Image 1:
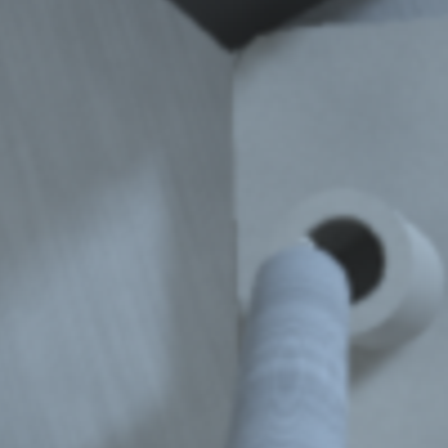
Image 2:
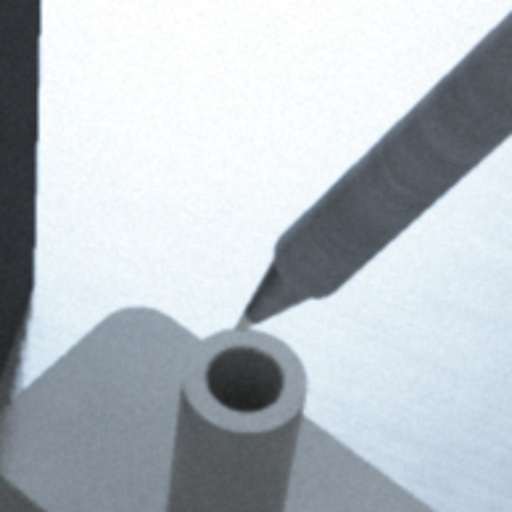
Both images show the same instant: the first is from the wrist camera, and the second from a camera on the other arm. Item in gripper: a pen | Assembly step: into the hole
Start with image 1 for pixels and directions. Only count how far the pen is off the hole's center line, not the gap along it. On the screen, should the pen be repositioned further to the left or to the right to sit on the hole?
It should be repositioned further to the right.
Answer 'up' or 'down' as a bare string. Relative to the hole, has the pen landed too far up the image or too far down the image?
up
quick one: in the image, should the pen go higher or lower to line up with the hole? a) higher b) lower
b
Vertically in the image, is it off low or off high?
High
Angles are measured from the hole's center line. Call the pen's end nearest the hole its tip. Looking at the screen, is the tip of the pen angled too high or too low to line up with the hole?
Too high
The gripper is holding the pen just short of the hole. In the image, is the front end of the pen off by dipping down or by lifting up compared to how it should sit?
up
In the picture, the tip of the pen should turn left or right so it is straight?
right
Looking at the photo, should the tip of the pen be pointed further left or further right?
It should be pointed further right.
